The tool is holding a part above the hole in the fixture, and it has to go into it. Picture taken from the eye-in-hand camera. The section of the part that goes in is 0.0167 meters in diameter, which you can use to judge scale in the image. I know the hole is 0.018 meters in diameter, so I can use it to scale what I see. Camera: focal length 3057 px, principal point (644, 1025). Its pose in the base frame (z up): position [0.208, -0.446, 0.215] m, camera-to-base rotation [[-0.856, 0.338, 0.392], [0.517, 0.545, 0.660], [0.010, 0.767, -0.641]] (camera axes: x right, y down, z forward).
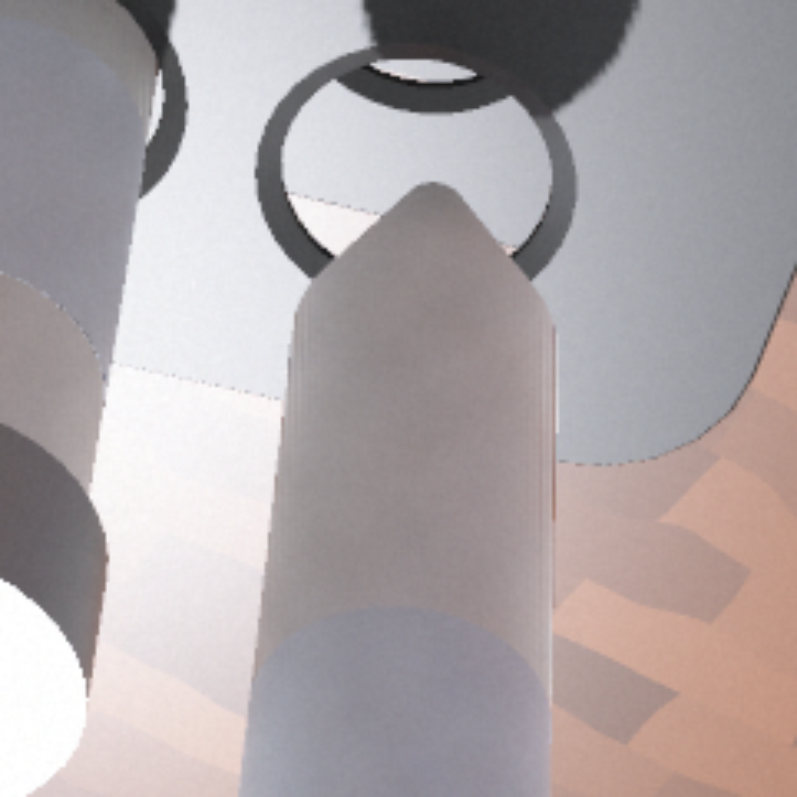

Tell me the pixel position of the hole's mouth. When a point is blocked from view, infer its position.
(416, 185)

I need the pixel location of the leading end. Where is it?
(434, 209)

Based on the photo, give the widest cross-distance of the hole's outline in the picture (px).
272

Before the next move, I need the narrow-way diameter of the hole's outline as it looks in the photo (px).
229

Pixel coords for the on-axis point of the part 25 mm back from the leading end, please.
(418, 449)

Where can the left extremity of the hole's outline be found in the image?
(280, 174)

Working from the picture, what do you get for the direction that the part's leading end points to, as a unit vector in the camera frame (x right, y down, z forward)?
[-0.01, -0.75, 0.66]

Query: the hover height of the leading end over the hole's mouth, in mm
2

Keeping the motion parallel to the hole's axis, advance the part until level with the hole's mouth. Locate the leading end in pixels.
(435, 189)

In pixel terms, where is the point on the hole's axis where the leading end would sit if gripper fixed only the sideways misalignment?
(415, 206)

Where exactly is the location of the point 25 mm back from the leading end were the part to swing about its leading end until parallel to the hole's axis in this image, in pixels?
(419, 456)

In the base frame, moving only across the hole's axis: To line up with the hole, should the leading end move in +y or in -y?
-y

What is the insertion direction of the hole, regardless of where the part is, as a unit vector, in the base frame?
[0.00, 0.00, -1.00]

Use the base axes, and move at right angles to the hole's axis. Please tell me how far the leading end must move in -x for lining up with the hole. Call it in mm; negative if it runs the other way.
-1

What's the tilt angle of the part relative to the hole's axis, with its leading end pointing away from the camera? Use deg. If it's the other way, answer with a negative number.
1

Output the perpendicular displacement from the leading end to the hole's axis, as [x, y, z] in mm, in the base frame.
[0.9, -0.9, 0.0]
